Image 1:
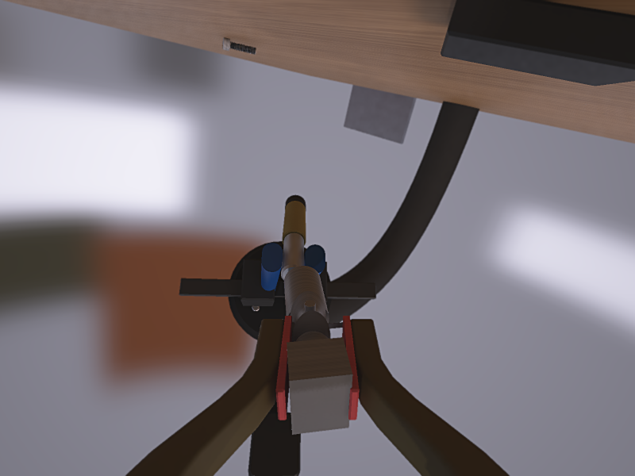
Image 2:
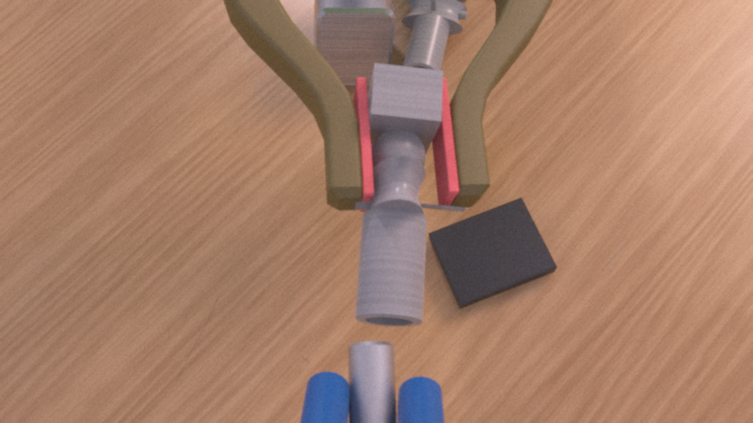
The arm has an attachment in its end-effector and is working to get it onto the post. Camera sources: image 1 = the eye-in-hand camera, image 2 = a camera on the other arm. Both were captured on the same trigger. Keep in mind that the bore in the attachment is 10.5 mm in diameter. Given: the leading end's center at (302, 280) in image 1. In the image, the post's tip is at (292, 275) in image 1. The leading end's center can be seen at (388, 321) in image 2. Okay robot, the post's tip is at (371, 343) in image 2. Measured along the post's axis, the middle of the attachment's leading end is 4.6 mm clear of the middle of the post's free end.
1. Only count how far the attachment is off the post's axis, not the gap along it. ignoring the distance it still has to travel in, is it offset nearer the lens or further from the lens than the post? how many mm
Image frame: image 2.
further from the lens, 1 mm
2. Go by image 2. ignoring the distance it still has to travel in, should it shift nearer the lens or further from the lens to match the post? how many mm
nearer the lens, 1 mm
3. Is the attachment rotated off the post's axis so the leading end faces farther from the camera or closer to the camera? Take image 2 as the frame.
closer
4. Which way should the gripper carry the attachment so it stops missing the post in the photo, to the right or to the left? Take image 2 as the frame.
It should carry it to the left.
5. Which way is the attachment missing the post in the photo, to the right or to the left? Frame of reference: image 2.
It's missing it to the right.
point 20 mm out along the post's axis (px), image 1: (291, 307)
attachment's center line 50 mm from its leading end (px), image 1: (317, 385)
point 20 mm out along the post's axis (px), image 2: (369, 251)
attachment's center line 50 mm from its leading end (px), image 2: (400, 113)
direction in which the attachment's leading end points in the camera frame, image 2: [-0.06, 0.95, -0.32]
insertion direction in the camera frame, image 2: [0.02, 0.96, -0.29]
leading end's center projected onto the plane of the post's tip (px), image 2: (389, 343)
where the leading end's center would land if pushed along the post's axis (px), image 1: (302, 273)
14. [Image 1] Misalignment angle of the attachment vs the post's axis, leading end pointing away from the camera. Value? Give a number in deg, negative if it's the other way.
1
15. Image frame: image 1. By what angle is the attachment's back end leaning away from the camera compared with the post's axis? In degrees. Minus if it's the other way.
-1
